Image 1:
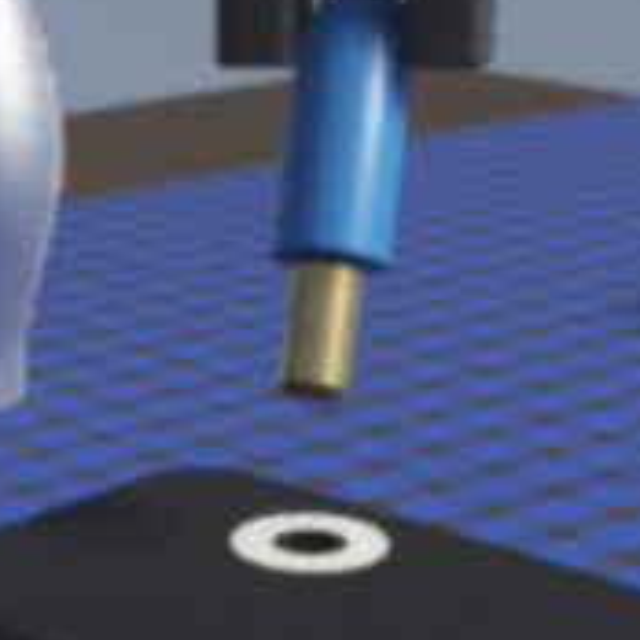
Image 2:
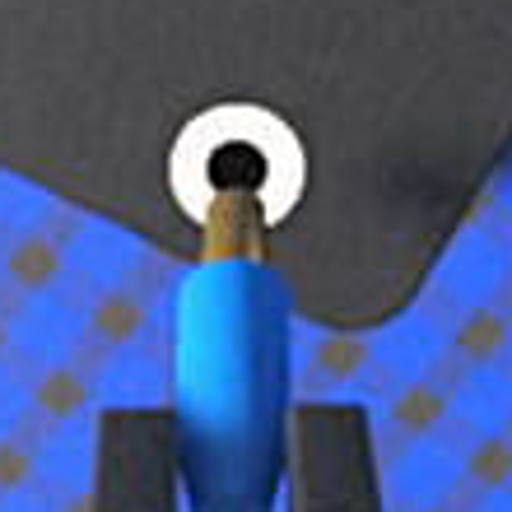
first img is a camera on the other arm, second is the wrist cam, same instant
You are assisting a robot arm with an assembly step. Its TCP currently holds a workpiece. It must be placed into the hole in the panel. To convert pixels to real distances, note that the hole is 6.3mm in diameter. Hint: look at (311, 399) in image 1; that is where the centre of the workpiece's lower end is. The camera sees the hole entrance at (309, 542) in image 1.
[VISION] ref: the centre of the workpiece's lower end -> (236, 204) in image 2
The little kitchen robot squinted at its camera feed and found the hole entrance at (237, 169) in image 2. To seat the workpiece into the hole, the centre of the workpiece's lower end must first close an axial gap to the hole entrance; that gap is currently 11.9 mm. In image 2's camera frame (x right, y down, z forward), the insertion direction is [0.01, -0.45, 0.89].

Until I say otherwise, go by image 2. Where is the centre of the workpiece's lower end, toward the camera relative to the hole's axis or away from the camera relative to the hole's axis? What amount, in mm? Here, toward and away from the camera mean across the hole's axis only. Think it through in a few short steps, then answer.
Image 2: tip at (236, 204), hole at (237, 169)
Image 1: tip at (311, 399), hole at (309, 542)
Let g be the gap along the axis, d the offset away from image 2's camera, and s the offset to the right in image 2
s ≈ 0.0 mm
In image 2 it looks 3.1 mm out along the axis: 0.27 g + 0.96 d = 3.1
In image 1 it looks 11.1 mm out along the axis: 0.93 g + 0.35 d + 0.07 s = 11.1
Solving: g = 12.0 mm, d = -0.1 mm
Final answer: toward, 0.1 mm
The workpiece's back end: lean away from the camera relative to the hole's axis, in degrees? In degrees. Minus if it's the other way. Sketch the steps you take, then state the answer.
If it were straight, the workpiece would be seen about 17° from end-on
It's seen about 45° from end-on
Its back end leans 45 - 17 = 28° away from the camera, so its tip points toward the camera
Final answer: 28
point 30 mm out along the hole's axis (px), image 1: (317, 168)
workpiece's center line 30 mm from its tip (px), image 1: (357, 28)
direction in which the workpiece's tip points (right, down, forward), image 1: [-0.14, 0.98, -0.14]
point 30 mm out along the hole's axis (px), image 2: (235, 272)
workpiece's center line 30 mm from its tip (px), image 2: (231, 480)
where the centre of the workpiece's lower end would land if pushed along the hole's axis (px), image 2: (237, 168)
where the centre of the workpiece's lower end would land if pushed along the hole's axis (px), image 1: (308, 542)
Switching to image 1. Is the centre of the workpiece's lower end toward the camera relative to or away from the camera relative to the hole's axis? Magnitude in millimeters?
toward, 0.1 mm
